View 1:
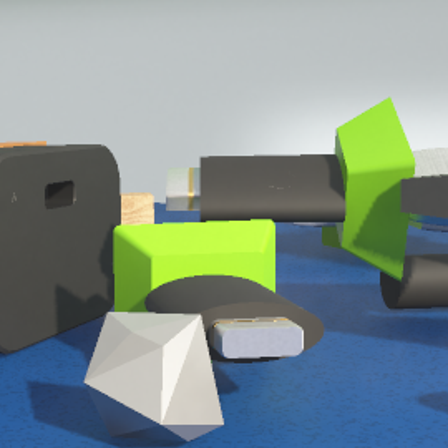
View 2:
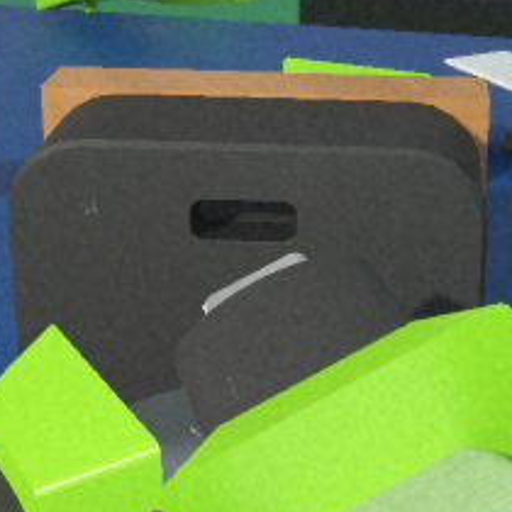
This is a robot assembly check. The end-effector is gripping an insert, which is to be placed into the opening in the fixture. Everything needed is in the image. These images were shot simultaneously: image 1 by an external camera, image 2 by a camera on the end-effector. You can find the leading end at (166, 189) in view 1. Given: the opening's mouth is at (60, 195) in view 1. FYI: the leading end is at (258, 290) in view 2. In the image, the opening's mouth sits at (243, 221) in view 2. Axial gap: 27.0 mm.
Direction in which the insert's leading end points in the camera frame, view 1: [-0.98, 0.00, 0.22]
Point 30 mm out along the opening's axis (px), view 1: (169, 196)
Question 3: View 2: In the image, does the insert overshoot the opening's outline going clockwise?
No.
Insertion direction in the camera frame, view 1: [-0.84, -0.04, 0.55]
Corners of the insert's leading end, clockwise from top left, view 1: (167, 167), (168, 185), (166, 212), (165, 193)
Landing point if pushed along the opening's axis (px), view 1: (70, 188)
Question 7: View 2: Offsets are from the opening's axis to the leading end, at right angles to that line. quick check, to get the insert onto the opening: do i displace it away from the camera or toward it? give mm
away from the camera, 3 mm
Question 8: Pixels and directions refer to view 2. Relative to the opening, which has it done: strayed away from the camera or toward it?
toward
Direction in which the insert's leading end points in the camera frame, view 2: [-0.31, -0.31, 0.90]
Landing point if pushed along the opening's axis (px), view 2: (279, 214)
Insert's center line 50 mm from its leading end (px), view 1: (382, 186)
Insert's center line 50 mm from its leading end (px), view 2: (384, 501)
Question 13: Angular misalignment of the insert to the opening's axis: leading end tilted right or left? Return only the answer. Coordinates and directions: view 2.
Left
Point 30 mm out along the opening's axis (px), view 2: (213, 308)
